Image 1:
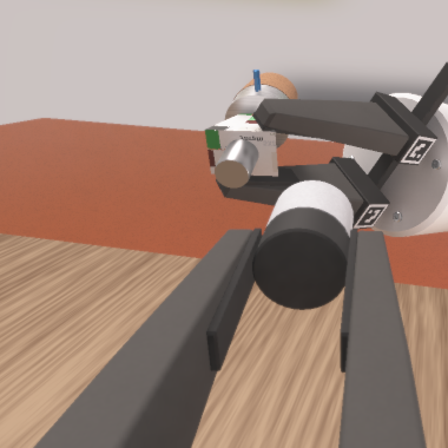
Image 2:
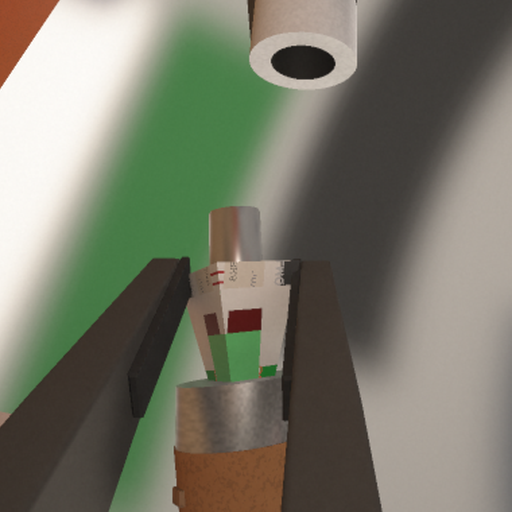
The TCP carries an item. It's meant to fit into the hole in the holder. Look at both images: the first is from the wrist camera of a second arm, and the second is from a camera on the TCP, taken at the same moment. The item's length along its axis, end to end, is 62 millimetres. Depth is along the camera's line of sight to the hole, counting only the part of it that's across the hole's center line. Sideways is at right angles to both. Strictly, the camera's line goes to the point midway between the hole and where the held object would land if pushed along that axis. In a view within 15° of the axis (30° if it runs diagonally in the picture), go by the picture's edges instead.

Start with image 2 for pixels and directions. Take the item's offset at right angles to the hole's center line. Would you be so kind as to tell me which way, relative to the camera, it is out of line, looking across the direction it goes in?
Away from the camera

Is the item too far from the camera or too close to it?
Too far from the camera, by 28 mm.

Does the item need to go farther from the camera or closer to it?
Closer to the camera, by 28 mm.

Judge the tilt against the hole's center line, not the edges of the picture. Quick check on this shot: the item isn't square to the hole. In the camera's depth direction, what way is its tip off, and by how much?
Toward the camera, 3.3°

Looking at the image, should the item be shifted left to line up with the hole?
No

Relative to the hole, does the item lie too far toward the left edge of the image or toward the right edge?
It lies too far toward the left edge.

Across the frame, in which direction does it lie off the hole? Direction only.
left

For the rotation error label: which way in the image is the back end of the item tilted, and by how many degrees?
Right, 7.9°

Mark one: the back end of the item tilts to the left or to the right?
right

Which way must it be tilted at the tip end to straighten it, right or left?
right
